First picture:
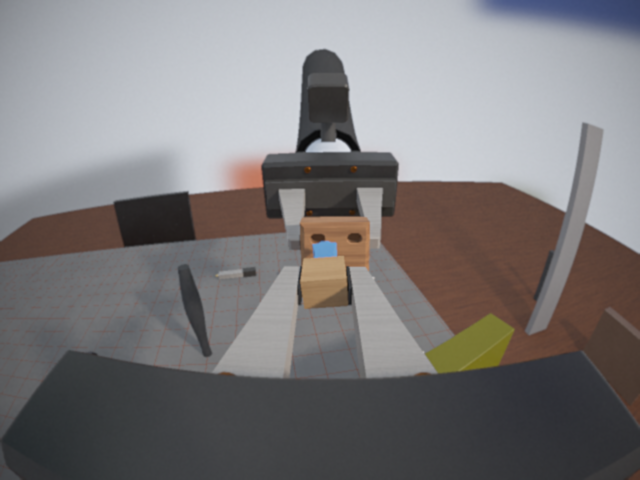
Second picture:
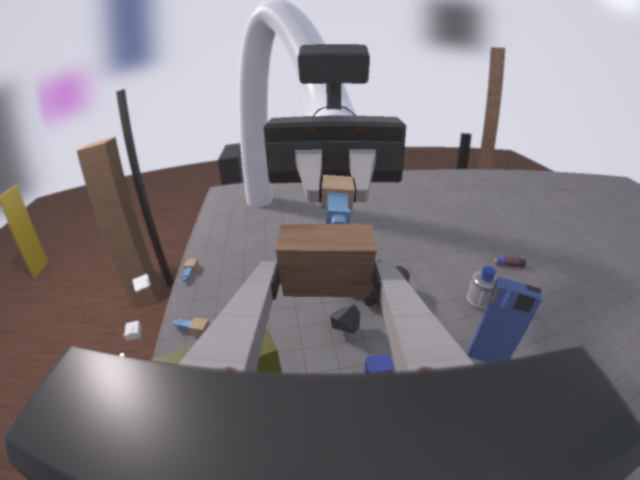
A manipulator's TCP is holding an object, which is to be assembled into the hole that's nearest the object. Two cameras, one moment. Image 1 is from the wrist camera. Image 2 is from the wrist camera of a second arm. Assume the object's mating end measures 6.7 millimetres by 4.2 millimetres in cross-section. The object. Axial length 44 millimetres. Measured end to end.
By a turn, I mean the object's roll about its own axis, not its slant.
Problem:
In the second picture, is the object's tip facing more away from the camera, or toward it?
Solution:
Toward
